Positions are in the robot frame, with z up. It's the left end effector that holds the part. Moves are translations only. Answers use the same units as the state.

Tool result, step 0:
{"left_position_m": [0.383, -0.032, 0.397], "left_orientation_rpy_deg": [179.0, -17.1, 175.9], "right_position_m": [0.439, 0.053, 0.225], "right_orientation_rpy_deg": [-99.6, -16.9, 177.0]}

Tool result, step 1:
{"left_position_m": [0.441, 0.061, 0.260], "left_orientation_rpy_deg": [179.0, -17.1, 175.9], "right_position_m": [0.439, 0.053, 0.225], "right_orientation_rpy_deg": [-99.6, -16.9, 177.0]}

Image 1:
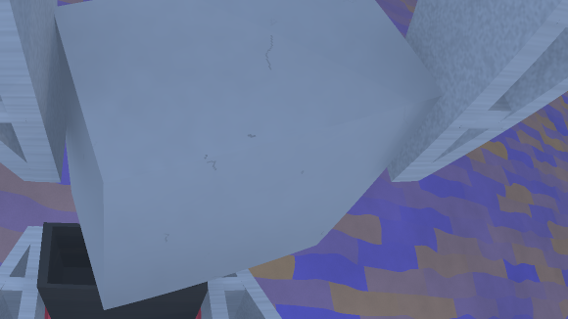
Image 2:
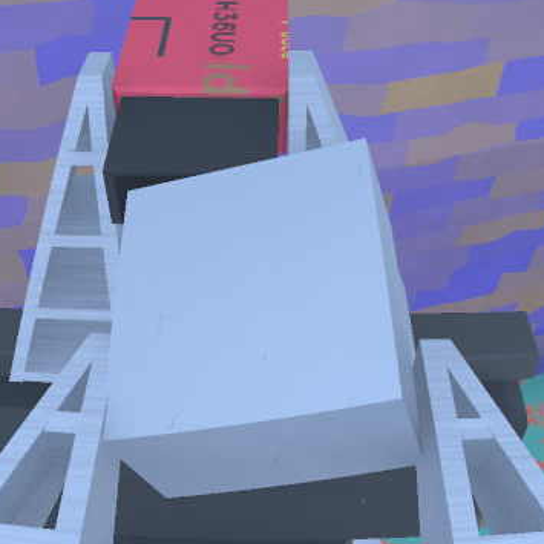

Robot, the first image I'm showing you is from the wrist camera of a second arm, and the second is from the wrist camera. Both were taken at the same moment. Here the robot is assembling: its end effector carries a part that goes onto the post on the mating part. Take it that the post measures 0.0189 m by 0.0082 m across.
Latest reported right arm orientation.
[-99.6, -16.9, 177.0]

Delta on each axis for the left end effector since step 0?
[0.058, 0.093, -0.137]
